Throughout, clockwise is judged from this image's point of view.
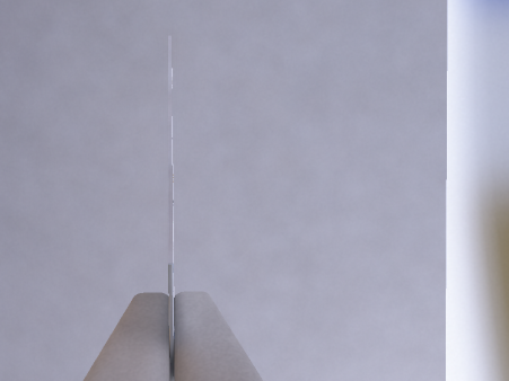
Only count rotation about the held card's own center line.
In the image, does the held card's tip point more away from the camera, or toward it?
Away

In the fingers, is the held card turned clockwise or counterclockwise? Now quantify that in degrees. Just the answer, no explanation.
0.0°
